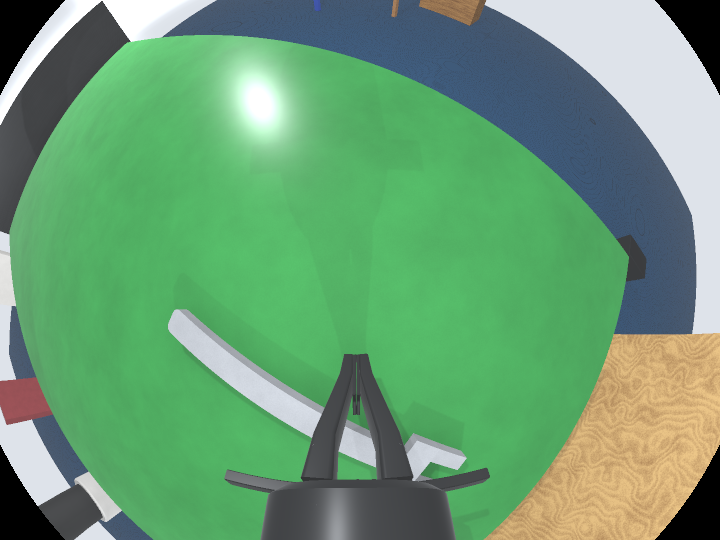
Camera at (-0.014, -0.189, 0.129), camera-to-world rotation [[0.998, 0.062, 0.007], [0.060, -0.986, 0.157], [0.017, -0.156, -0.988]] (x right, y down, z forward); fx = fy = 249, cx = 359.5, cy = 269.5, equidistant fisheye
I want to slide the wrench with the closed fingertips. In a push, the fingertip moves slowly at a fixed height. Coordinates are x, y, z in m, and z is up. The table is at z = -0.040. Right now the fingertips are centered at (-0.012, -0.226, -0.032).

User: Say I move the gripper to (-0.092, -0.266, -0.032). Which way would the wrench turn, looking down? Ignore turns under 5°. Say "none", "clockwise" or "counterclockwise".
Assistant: counterclockwise

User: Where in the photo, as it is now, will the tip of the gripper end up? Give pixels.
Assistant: (241, 404)

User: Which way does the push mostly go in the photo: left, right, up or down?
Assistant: left
